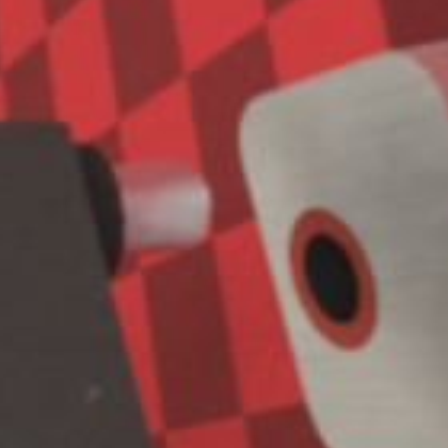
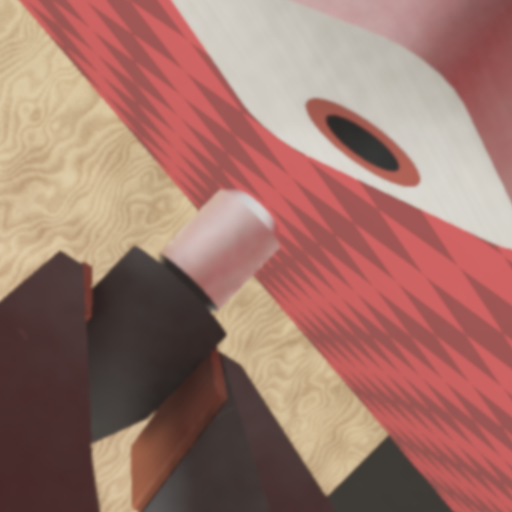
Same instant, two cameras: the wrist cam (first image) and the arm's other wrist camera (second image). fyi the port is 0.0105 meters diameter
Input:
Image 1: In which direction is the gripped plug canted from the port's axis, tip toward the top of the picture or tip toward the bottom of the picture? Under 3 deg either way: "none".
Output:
down

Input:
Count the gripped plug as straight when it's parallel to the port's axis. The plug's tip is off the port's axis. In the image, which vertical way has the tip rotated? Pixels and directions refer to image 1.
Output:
Down

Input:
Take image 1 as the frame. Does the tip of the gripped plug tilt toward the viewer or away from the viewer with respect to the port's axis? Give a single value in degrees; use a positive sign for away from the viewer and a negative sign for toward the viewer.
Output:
3

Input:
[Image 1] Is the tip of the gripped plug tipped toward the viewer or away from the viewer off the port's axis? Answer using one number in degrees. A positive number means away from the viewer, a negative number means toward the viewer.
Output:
3

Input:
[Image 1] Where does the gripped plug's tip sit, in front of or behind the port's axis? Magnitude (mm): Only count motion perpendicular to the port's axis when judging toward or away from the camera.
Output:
behind, 6.5 mm

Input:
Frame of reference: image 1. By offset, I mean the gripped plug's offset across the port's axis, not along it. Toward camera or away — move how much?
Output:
6.5 mm toward the camera.
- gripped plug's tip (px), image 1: (194, 203)
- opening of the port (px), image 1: (331, 278)
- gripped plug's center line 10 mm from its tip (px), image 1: (119, 210)
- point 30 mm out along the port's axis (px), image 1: (99, 338)
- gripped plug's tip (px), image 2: (257, 210)
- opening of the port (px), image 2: (362, 143)
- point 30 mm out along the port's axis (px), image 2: (207, 348)
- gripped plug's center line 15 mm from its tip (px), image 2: (174, 297)
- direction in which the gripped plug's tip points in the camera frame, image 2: [0.69, -0.72, 0.05]
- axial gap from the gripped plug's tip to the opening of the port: 11.0 mm
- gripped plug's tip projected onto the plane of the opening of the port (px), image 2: (310, 141)
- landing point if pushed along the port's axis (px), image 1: (272, 185)

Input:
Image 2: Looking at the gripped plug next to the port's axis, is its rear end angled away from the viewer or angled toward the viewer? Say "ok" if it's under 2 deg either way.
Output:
ok
